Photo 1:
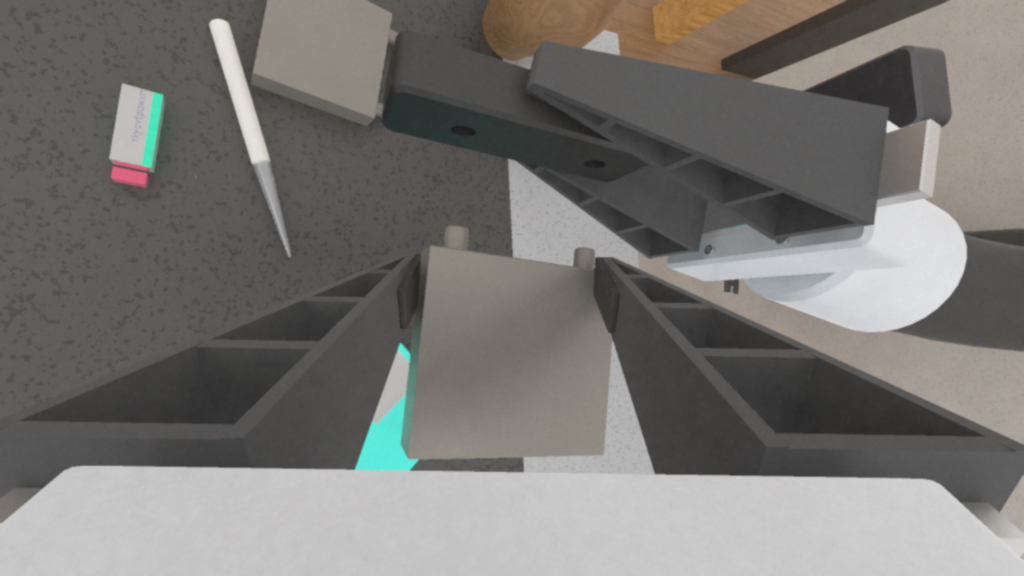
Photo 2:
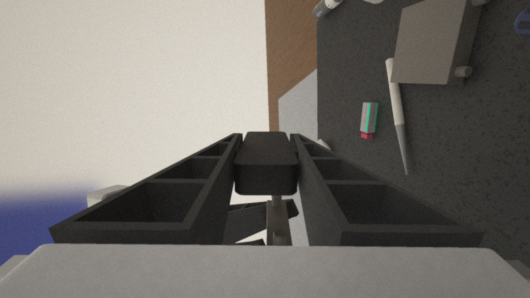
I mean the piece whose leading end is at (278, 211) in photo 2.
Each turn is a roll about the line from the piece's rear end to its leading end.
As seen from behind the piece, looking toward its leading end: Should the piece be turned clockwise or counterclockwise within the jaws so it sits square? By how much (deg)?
counterclockwise, 21 degrees
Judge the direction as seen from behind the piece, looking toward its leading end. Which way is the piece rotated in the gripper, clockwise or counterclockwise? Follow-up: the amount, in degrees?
clockwise, 21 degrees
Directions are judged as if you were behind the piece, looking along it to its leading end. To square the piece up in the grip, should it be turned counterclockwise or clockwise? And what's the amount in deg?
counterclockwise, 21 degrees
